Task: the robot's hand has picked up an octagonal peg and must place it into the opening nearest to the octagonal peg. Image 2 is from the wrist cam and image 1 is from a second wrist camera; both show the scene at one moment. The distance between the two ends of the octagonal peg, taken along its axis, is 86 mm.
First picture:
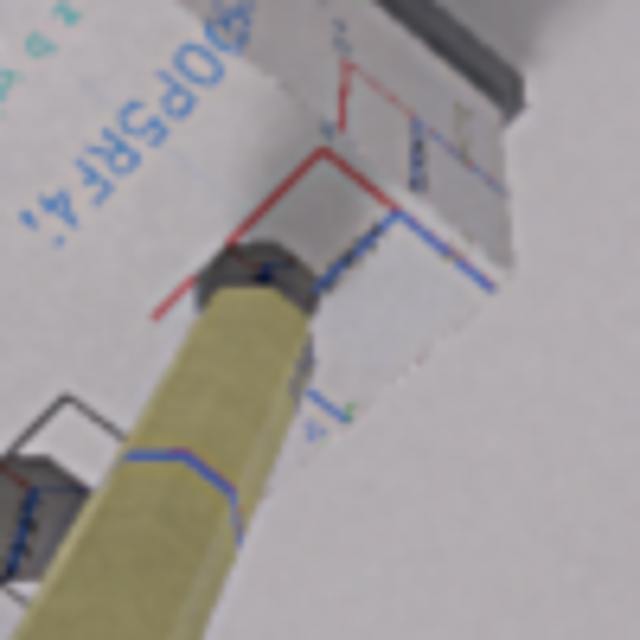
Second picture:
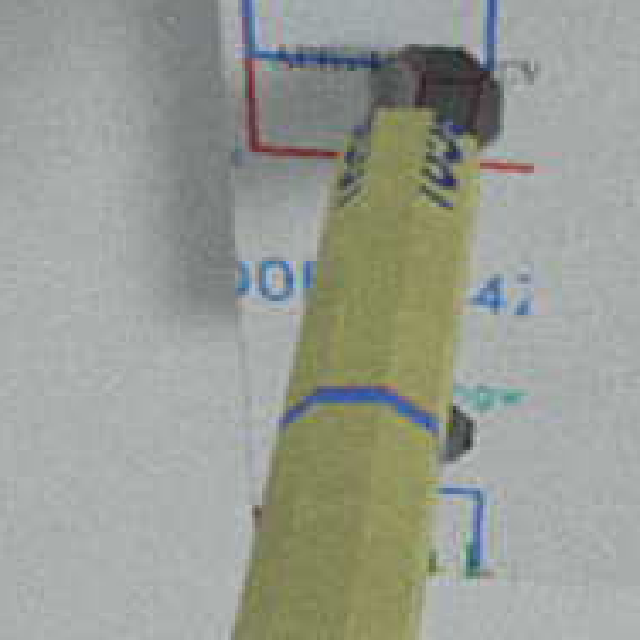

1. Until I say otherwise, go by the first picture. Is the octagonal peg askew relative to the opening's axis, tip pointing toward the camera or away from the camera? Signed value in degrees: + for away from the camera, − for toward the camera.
+6
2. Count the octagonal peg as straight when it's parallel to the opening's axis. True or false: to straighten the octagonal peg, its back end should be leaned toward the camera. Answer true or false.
false
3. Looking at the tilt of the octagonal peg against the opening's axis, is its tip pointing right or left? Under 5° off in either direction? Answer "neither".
right
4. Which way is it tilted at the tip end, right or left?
right
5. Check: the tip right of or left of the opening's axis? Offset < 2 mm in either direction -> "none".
none
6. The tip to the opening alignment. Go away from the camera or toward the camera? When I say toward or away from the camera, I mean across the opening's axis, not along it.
away
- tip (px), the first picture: [253, 344]
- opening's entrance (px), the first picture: [255, 295]
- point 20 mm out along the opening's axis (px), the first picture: [234, 441]
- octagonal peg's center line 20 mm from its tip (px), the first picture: [190, 471]
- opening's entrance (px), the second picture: [435, 106]
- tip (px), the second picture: [411, 162]
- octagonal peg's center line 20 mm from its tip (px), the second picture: [375, 369]
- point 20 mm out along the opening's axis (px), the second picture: [403, 252]
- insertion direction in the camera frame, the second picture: [0.00, -0.58, 0.82]
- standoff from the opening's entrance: 8.2 mm
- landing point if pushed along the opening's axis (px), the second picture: [424, 106]
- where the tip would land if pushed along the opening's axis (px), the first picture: [261, 289]
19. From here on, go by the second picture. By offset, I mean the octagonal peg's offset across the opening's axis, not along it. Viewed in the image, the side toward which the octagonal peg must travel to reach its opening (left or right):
Right
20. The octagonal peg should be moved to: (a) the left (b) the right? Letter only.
b
